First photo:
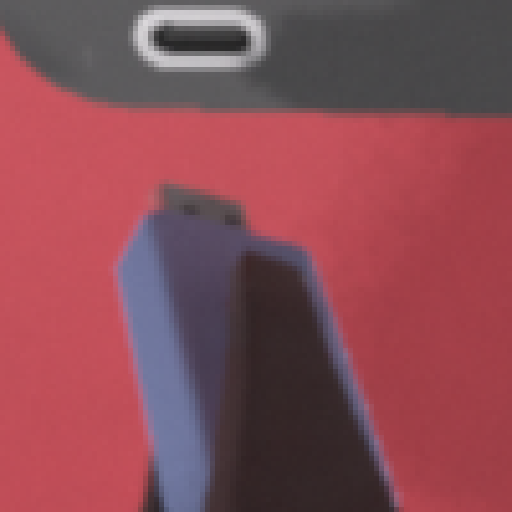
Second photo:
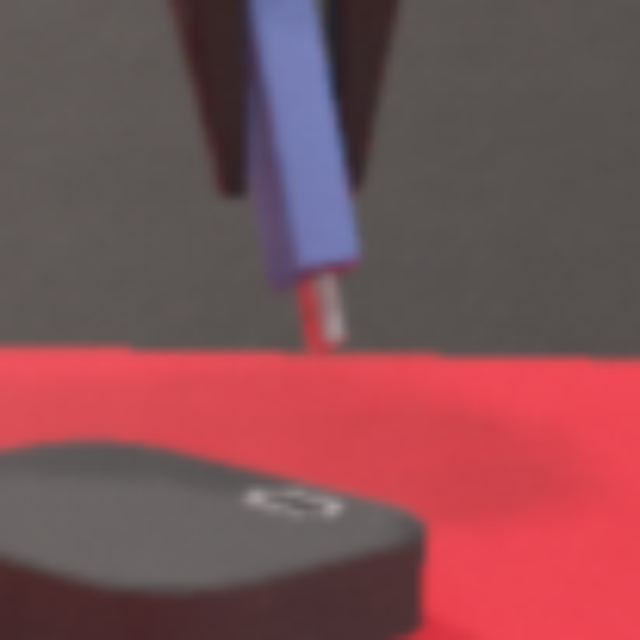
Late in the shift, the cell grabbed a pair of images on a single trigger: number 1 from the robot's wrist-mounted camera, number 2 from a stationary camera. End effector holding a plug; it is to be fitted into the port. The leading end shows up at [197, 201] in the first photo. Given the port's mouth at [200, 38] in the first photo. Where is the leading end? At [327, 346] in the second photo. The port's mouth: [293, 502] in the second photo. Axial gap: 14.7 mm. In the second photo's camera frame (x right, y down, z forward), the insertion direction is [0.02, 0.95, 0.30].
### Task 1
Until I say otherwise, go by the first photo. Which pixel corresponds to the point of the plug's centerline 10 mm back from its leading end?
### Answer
[220, 284]
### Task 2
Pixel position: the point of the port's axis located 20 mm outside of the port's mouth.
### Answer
[156, 171]
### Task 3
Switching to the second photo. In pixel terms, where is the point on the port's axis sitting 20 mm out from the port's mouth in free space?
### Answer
[291, 306]
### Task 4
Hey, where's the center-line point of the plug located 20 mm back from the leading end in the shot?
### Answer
[292, 151]
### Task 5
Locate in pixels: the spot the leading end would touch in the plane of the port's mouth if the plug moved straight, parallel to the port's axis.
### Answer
[327, 489]
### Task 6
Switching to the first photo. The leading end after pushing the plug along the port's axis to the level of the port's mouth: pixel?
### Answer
[225, 103]
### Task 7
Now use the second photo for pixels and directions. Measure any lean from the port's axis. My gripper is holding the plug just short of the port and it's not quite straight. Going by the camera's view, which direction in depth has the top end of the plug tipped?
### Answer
Away from the camera
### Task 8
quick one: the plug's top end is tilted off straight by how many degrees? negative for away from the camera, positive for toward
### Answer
-17°
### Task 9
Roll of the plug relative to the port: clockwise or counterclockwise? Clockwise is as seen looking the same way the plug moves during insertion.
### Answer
clockwise
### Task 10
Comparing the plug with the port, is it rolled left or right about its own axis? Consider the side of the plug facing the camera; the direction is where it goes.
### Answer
left
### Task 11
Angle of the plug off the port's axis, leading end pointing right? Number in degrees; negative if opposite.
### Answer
10
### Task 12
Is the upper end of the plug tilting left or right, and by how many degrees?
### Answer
Left, 10 degrees
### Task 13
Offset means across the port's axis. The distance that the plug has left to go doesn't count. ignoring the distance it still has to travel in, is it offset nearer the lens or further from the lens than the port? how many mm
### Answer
further from the lens, 5.6 mm
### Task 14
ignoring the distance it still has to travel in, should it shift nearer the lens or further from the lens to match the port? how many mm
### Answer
nearer the lens, 5.6 mm
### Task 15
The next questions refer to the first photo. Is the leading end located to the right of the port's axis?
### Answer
yes
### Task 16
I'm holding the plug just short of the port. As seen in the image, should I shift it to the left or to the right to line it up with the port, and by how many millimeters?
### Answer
To the left, 3.7 mm
